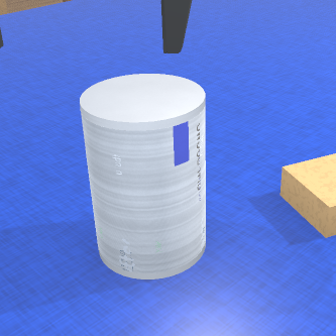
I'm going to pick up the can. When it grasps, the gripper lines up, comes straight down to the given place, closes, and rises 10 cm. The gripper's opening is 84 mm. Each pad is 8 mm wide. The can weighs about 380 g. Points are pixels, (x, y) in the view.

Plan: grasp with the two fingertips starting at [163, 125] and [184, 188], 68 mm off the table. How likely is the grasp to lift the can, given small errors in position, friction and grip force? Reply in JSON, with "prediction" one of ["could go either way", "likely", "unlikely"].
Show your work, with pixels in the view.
Way in: clear.
The fingers overlap it by 42 mm from their tips.
Width at the pads: 68 mm
Once gripped, the pads press on it about 10° from head-on.
Weight: about 380 g
Center of mass: [148, 175], 17 mm horizontally from the middle of where it's gripped
The pads can hold that.
Answer: {"prediction": "likely"}
